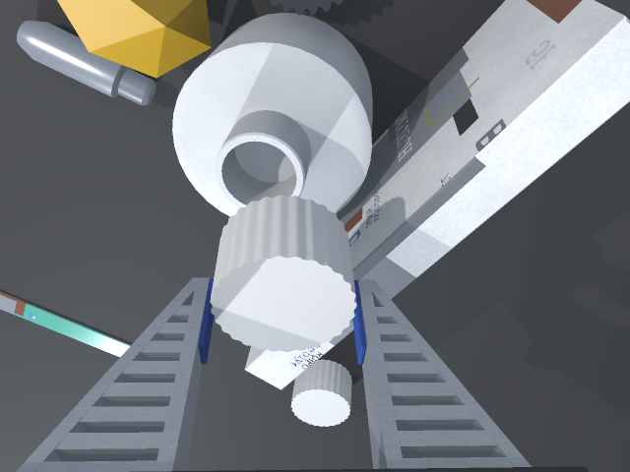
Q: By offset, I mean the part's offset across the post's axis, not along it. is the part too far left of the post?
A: no
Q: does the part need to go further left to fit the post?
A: yes
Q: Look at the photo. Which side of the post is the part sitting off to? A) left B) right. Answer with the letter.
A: B
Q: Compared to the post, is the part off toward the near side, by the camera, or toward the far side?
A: Toward the far side, 2.8 mm.
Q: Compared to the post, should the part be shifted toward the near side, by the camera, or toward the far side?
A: Toward the near side, 2.8 mm.
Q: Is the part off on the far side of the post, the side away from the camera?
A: Yes
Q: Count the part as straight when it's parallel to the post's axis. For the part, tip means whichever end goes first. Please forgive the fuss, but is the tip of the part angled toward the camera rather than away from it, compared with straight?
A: Yes
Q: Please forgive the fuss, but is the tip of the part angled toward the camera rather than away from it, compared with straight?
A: Yes
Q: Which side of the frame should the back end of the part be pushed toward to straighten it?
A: Left
